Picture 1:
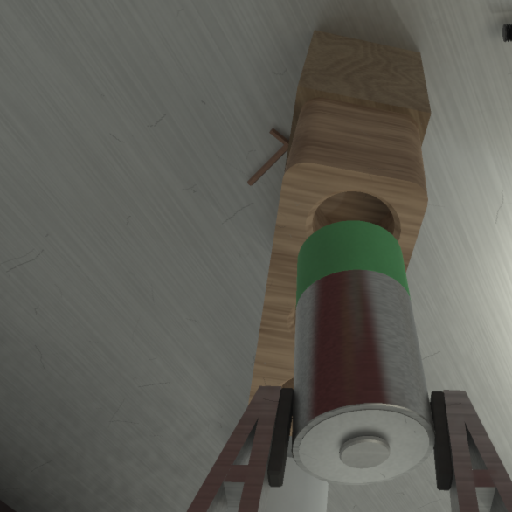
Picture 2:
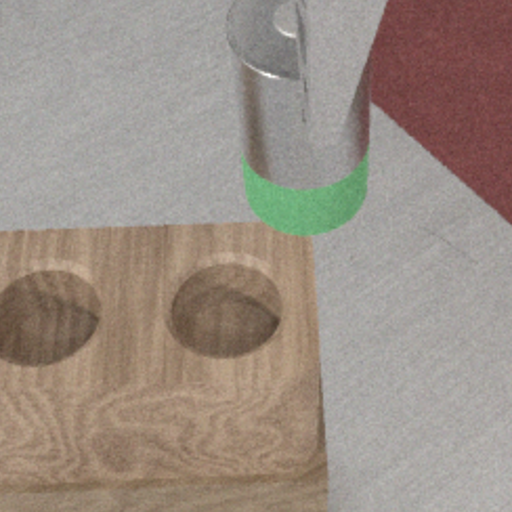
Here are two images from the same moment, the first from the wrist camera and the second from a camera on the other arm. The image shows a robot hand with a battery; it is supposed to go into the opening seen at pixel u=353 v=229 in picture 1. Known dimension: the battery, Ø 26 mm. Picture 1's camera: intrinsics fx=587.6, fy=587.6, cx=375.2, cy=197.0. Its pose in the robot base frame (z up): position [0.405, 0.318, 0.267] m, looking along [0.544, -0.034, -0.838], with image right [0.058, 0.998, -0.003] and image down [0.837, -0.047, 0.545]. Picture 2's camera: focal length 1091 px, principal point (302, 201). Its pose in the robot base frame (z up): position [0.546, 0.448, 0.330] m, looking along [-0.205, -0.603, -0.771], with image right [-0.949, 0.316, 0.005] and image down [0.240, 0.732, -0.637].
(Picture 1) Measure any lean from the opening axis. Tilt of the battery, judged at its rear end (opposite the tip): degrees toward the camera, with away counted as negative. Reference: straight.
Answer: -3°
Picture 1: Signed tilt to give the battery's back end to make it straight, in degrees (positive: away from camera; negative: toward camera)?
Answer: -3°
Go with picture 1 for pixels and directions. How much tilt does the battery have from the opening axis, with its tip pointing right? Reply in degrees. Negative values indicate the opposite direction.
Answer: -5
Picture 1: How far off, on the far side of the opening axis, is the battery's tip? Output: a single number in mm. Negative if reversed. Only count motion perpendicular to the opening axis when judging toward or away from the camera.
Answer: -19
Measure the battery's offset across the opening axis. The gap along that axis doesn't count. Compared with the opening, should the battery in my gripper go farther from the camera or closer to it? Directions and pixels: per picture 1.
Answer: It should go farther from the camera.
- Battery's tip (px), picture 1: (350, 260)
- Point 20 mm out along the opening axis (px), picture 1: (350, 270)
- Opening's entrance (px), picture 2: (226, 303)
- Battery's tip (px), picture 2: (306, 184)
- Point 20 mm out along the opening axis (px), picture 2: (222, 253)
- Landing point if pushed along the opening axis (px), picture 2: (304, 290)
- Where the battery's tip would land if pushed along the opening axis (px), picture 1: (355, 179)
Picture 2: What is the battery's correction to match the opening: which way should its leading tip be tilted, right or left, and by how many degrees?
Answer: Left, 2 degrees
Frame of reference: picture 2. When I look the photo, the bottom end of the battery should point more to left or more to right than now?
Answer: left
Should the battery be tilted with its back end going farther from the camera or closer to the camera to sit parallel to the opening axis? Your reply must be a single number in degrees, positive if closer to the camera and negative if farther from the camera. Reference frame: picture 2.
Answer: -6
